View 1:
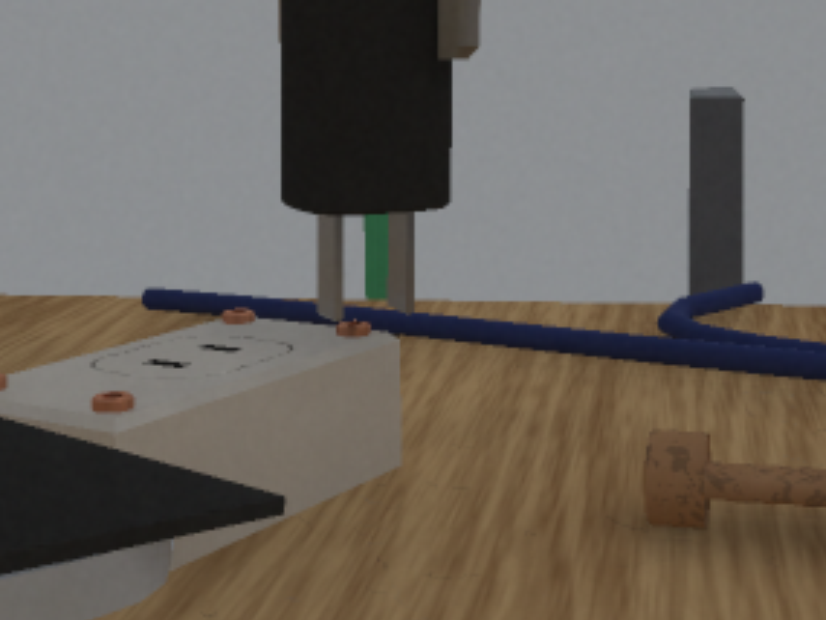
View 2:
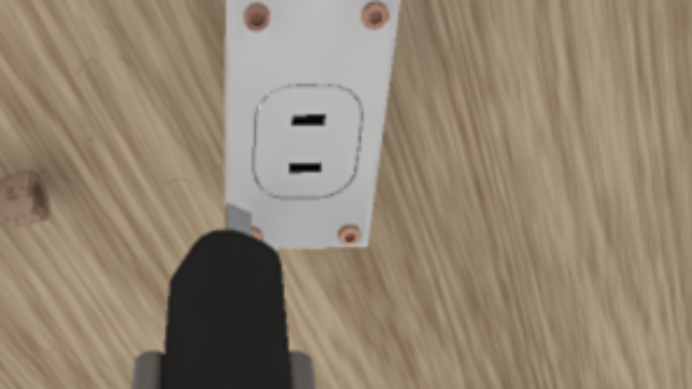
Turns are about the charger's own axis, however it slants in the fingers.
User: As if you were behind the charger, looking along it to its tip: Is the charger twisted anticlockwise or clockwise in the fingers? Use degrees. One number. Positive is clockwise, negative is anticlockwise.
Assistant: 28.9
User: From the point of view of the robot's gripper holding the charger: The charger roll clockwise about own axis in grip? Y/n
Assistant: yes
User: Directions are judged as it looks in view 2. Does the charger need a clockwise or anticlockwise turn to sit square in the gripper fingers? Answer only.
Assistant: anticlockwise
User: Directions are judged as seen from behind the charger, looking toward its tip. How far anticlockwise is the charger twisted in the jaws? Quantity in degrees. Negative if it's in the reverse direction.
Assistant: -28.9
